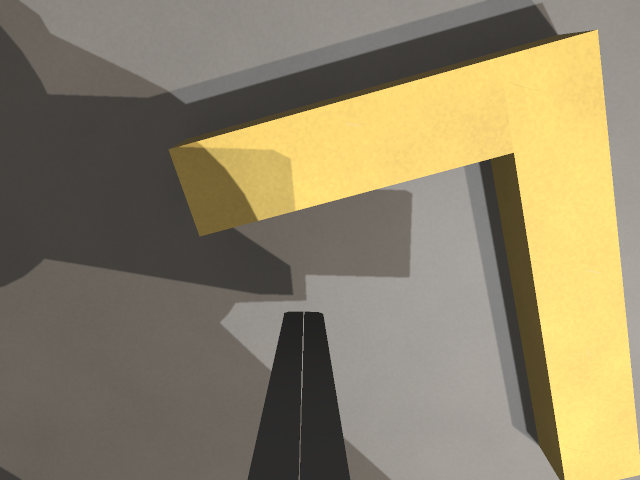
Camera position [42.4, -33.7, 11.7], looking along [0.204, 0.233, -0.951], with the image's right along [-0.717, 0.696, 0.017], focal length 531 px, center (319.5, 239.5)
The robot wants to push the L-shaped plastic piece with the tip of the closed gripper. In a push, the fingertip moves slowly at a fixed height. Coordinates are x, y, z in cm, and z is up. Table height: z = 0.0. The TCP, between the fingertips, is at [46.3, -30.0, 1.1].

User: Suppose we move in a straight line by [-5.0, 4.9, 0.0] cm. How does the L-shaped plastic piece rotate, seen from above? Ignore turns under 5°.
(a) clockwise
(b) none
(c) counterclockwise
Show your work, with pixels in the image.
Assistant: The push goes from [303, 321] to [614, 319].
In the image, it goes mostly right.
The center of mass is at [481, 230]. Projected to the push's height, it's at [486, 234].
The push's line passes below the center of mass.
Pushing right, below the center of mass, turns it counterclockwise.
Answer: c

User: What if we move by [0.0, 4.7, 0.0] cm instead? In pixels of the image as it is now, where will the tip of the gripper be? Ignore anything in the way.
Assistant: [438, 446]

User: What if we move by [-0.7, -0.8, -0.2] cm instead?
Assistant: [299, 272]

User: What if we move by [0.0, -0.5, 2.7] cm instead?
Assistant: [279, 373]
